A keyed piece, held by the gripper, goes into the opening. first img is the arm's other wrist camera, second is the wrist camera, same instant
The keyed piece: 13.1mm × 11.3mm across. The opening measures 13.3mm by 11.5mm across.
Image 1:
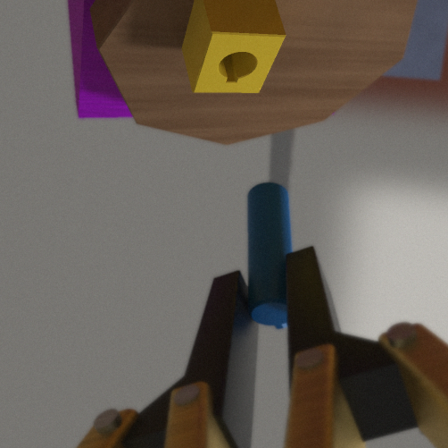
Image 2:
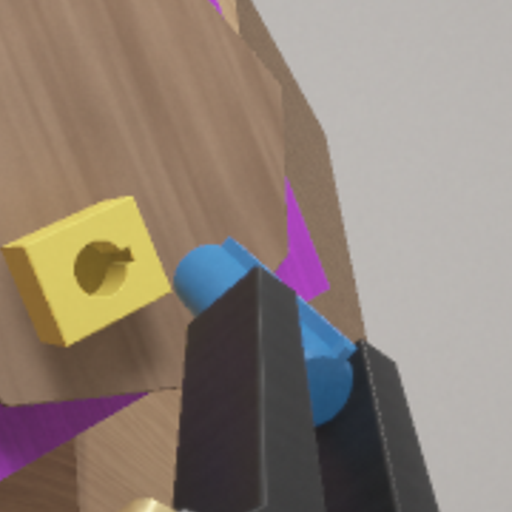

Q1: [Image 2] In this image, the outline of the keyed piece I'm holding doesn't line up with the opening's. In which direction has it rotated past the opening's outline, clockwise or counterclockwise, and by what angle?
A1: Counterclockwise, 34°.

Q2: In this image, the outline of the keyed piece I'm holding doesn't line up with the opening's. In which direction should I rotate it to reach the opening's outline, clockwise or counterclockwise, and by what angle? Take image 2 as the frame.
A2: Clockwise, 34°.

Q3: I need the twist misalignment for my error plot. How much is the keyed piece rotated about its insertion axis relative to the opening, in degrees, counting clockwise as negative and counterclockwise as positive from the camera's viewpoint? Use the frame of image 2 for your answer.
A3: 34°

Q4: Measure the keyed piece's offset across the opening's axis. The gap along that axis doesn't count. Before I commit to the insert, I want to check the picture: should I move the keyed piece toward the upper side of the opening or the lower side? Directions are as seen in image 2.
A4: Move it toward the upper side in the picture.

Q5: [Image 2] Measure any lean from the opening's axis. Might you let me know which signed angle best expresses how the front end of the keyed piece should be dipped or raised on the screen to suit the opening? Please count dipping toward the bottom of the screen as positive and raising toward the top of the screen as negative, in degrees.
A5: +22°

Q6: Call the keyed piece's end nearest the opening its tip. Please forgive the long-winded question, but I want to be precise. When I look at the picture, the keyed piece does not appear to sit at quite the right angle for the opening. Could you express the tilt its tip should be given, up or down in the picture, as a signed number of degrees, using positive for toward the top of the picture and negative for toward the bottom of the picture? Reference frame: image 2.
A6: -22°

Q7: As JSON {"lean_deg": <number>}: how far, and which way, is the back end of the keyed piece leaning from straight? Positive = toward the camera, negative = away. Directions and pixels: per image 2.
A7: {"lean_deg": 6}

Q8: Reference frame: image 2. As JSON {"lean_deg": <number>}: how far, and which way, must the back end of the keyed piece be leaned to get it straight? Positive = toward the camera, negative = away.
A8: {"lean_deg": -6}

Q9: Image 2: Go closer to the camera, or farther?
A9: Closer.
